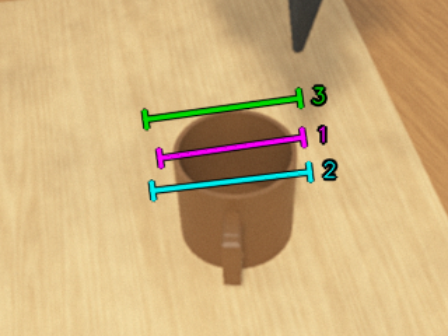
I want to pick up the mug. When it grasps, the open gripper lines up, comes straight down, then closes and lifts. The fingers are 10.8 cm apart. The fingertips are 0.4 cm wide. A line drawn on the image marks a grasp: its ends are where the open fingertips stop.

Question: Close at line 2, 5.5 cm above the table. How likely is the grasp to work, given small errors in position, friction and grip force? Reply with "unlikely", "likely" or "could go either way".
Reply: likely
